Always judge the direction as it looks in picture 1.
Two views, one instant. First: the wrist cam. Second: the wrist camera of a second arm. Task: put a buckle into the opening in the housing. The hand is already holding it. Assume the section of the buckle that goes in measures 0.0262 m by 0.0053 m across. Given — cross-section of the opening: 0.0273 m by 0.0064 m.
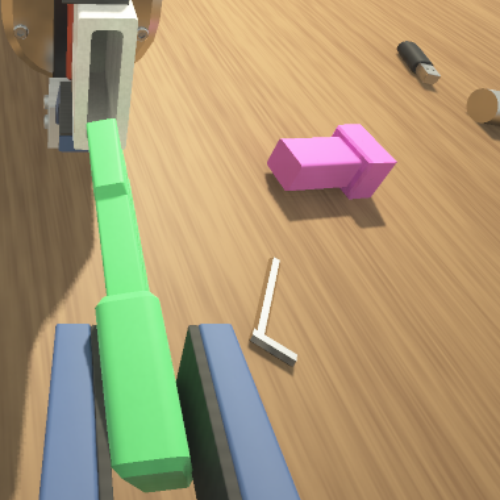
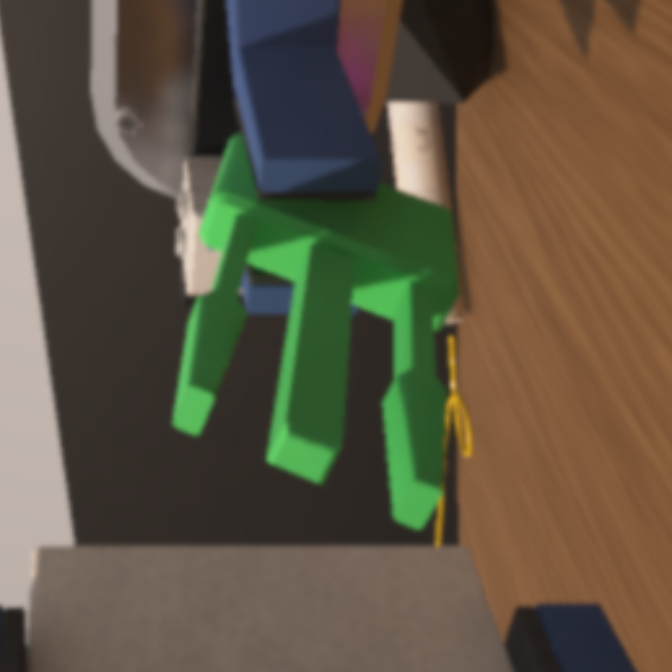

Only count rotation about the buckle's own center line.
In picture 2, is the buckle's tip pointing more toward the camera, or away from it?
toward

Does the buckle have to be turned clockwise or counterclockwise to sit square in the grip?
clockwise
